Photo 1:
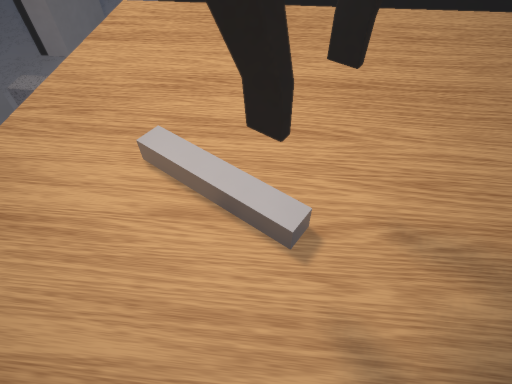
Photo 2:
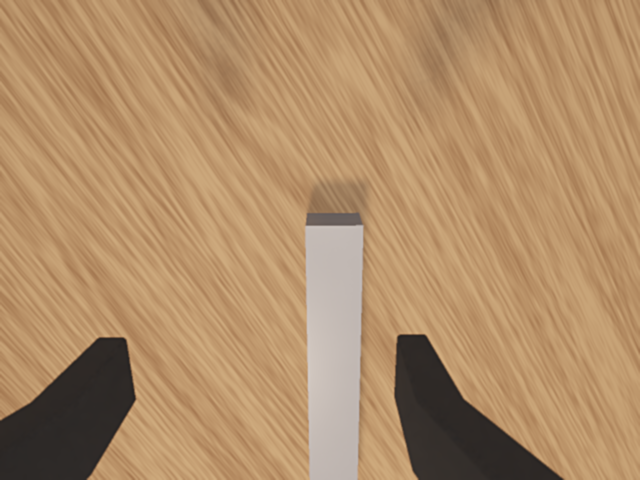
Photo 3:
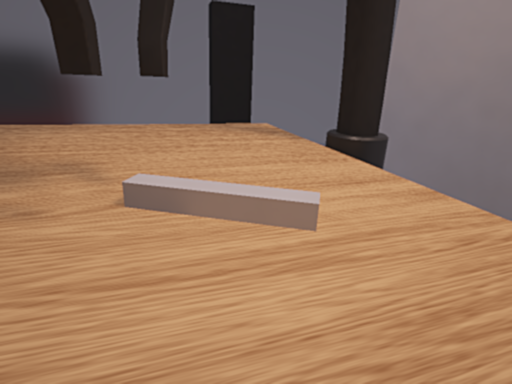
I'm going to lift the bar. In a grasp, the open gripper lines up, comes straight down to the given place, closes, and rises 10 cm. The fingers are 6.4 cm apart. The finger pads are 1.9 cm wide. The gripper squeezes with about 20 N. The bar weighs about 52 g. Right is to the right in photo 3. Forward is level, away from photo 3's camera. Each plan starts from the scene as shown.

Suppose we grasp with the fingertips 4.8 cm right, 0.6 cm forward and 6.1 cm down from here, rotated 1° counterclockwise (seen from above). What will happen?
The fingers miss it, and close on air.

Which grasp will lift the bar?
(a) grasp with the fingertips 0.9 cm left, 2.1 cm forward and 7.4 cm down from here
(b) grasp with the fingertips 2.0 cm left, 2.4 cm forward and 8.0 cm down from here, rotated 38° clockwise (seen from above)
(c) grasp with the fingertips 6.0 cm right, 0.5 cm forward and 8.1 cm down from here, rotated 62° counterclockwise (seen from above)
(a)

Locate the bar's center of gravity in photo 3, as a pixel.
(219, 200)
